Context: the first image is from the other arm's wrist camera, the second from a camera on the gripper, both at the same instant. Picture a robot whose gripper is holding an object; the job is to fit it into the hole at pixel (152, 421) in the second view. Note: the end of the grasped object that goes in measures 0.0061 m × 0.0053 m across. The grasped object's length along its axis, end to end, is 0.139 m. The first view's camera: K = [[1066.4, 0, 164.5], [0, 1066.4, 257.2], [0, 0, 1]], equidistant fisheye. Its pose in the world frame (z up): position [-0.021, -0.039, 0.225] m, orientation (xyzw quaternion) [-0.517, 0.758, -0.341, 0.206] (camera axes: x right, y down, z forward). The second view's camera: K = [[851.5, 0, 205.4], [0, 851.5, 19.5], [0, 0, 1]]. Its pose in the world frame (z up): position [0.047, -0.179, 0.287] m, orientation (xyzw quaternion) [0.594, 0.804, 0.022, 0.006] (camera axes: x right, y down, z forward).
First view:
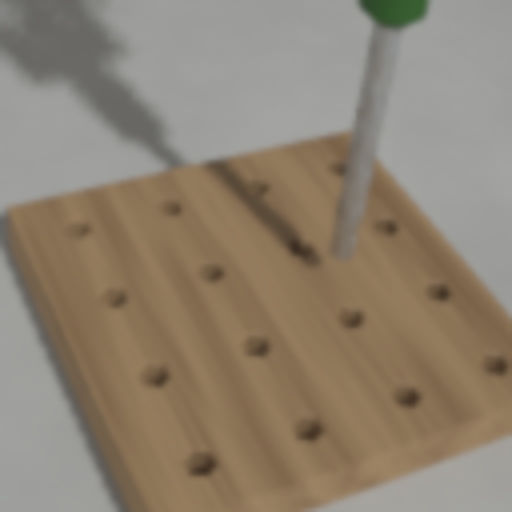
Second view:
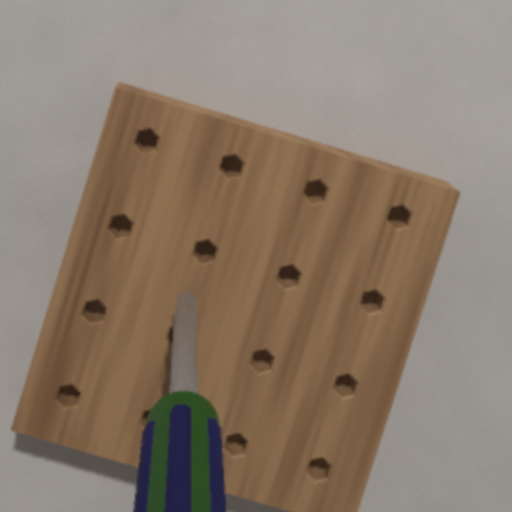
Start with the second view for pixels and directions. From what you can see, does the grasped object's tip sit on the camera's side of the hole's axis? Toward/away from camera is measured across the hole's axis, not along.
Yes
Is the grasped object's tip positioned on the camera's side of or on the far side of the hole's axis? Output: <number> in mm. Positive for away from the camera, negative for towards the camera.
-39.4
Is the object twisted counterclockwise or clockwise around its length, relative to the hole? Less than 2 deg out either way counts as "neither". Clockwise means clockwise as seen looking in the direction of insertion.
Counterclockwise
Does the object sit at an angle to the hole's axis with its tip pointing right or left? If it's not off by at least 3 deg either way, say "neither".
neither
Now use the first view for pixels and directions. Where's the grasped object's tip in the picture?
[340, 253]
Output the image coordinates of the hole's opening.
[256, 185]
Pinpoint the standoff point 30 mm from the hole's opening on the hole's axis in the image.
[267, 93]
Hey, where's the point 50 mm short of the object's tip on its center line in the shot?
[377, 79]
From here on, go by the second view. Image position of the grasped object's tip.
[186, 301]
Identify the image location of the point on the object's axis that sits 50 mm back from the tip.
[184, 384]
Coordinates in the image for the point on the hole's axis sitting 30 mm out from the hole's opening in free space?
[146, 482]
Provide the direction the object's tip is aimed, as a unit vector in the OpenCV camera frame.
[-0.01, -0.03, 1.00]
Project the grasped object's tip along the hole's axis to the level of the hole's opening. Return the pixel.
[186, 288]
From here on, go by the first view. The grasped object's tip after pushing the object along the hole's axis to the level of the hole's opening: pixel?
[334, 282]
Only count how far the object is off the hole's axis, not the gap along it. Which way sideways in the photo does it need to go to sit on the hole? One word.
left
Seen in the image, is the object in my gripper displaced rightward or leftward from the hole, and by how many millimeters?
Rightward, 23.8 mm
